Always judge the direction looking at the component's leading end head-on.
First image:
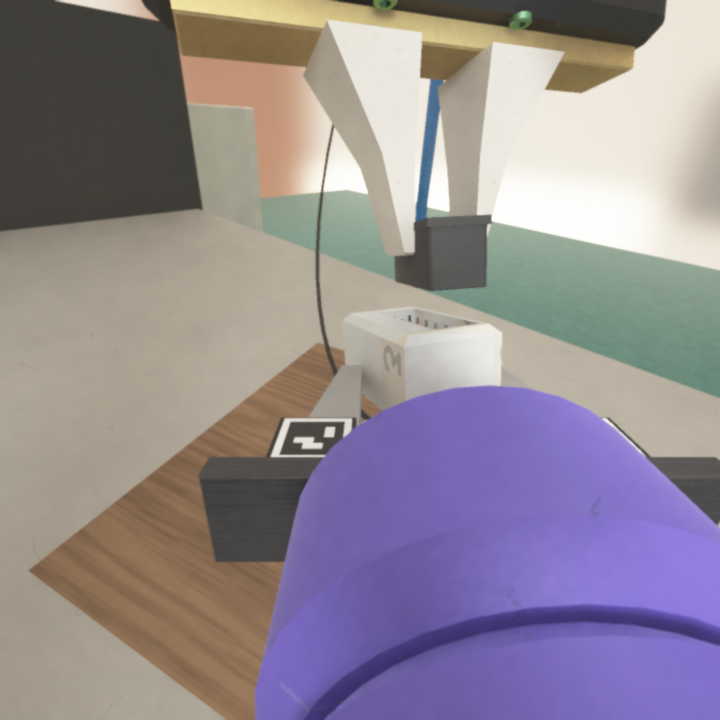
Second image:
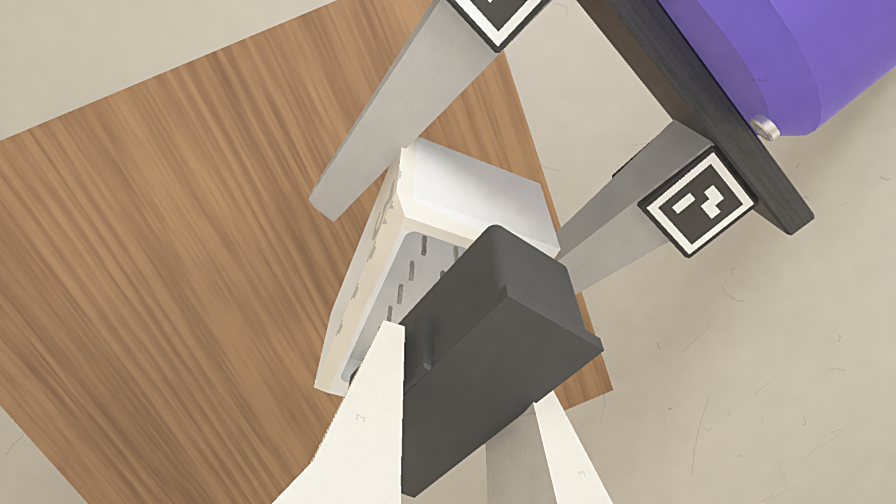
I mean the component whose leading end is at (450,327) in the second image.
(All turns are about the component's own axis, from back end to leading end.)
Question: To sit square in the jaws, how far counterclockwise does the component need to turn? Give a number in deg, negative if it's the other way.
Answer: -12
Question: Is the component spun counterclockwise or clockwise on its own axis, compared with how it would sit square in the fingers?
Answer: Counterclockwise
